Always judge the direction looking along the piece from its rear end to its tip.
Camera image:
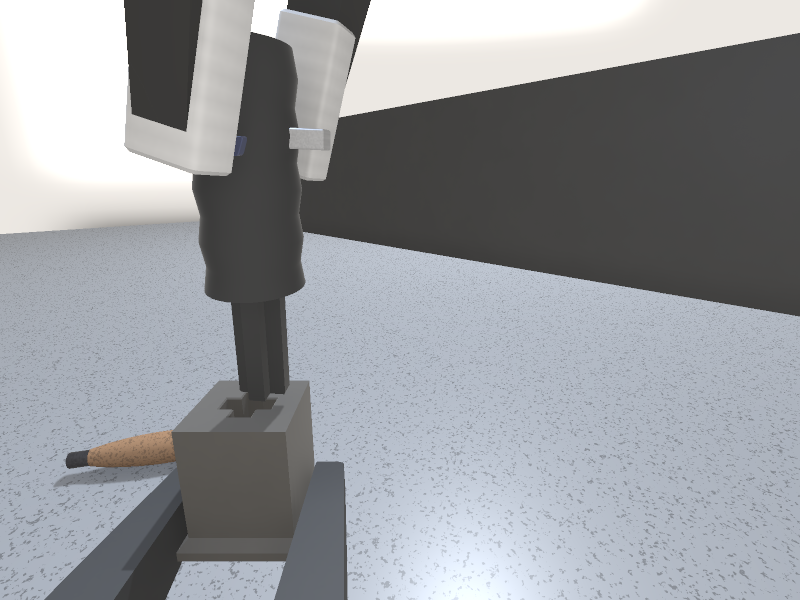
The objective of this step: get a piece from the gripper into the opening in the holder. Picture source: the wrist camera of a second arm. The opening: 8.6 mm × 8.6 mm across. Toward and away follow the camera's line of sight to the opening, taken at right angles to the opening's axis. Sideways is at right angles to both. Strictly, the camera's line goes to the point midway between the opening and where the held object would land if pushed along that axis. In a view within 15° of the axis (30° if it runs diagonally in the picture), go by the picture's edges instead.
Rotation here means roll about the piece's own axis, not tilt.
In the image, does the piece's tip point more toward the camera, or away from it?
away

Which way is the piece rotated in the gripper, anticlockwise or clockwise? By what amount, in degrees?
anticlockwise, 16 degrees
